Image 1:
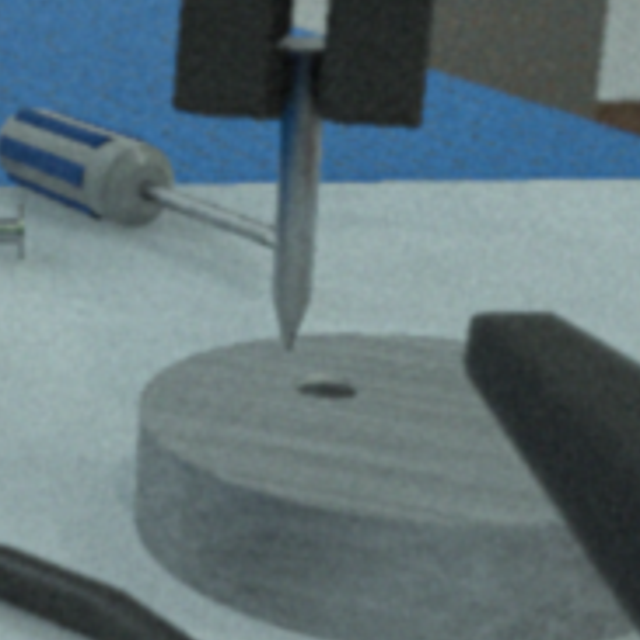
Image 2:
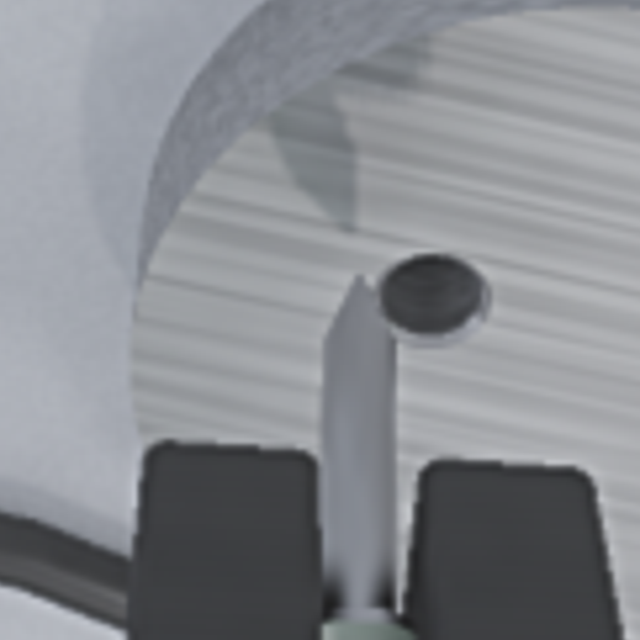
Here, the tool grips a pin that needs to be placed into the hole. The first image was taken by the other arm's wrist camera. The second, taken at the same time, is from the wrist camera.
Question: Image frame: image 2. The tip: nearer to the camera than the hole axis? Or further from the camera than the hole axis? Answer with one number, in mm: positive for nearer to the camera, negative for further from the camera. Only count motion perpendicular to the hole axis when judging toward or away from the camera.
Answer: 4.1

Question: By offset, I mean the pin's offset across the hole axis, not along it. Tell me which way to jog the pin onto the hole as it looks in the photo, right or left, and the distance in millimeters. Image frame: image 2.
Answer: Right, 4.6 millimeters

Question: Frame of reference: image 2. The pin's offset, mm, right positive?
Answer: -4.6 mm
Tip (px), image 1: (287, 352)
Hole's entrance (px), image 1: (327, 386)
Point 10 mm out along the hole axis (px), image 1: (332, 303)
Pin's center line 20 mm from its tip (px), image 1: (298, 185)
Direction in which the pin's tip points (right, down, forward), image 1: [0.01, 0.95, 0.31]
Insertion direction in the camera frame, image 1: [0.01, 0.95, 0.31]
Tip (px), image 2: (359, 278)
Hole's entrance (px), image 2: (430, 302)
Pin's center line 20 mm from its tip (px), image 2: (358, 486)
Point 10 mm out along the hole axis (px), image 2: (433, 400)
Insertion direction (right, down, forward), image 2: [0.04, -0.71, 0.70]
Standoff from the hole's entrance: 2.5 mm
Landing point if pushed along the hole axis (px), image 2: (359, 254)
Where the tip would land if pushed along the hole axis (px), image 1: (286, 372)

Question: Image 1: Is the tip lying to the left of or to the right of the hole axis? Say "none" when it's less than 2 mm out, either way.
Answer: Left

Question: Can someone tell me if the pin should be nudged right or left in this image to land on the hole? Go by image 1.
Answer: It should be nudged right.
